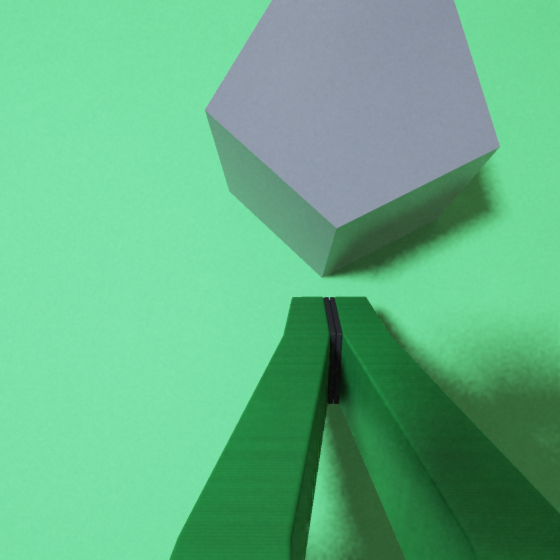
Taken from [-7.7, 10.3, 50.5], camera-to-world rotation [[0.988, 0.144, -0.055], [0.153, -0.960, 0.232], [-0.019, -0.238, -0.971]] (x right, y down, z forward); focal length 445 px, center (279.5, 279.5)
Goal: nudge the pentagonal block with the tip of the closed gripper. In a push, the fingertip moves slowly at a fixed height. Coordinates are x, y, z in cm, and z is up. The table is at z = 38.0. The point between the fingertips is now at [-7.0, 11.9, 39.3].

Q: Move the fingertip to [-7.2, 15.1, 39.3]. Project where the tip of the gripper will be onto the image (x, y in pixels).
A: [335, 212]

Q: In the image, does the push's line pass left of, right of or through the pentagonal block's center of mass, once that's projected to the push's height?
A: Through it

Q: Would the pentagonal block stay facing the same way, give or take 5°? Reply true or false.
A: true
